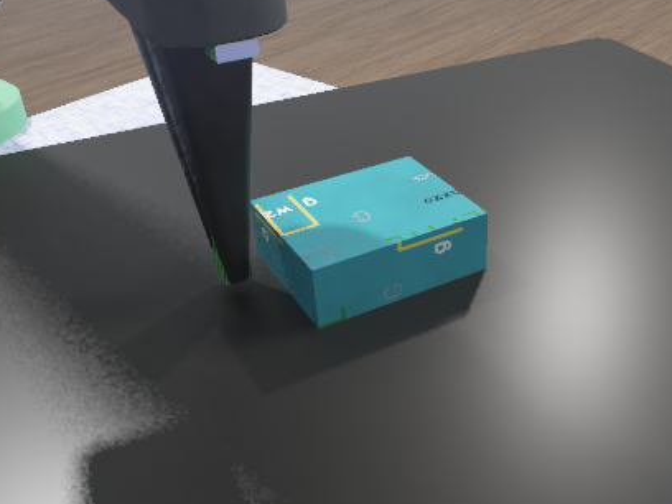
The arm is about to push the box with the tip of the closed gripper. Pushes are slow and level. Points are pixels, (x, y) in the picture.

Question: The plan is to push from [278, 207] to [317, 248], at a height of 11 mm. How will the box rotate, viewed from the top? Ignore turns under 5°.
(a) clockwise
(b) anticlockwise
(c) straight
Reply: b
